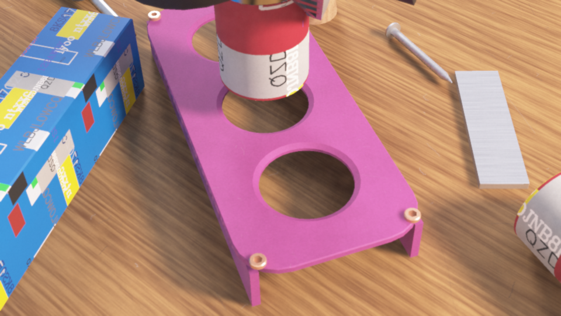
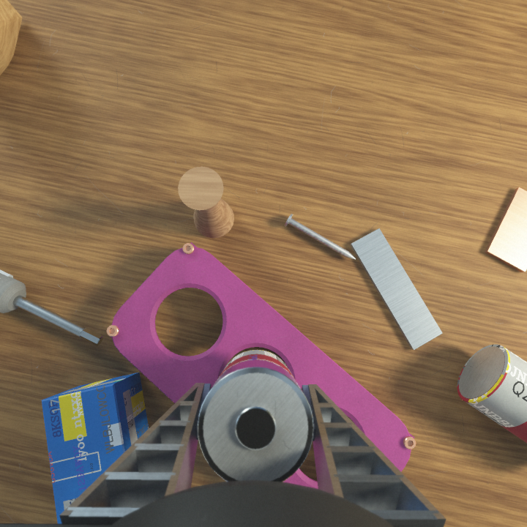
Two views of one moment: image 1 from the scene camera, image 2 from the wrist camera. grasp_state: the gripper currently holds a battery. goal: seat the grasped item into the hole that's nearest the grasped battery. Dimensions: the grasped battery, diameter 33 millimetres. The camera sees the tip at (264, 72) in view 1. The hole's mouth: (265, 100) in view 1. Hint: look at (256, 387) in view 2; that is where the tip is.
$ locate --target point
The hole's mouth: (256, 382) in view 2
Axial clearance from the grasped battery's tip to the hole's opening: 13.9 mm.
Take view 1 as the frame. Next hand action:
It's lined up and straight, so slide it straight in.
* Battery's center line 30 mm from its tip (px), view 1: (261, 4)
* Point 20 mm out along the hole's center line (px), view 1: (263, 59)
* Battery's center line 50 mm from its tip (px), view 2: (255, 416)
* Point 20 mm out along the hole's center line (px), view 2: (256, 390)
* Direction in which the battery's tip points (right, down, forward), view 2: [-0.02, 0.15, 0.99]
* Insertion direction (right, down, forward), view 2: [-0.02, 0.14, 0.99]
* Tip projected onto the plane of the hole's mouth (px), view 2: (256, 382)
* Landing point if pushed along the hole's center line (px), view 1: (265, 100)
